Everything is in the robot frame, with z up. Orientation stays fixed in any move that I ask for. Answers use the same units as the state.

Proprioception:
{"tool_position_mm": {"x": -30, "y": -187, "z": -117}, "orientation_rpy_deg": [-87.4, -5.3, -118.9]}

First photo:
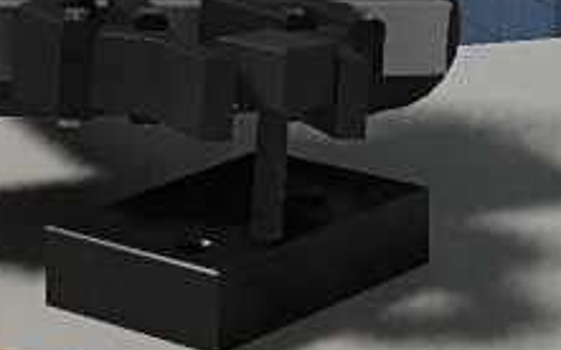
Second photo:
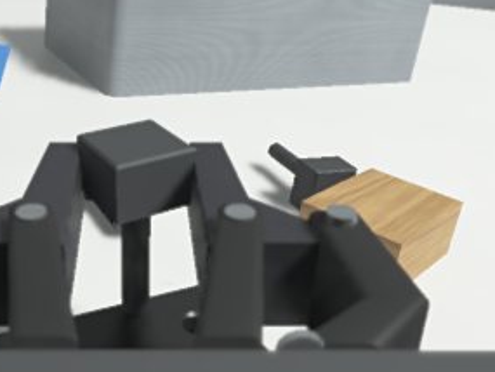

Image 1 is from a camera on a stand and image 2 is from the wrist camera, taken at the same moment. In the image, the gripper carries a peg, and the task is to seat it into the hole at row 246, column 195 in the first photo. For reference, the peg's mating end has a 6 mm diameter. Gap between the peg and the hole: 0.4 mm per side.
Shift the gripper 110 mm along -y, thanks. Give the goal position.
{"x": -30, "y": -297, "z": -117}

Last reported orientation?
[-87.4, -5.3, -118.9]
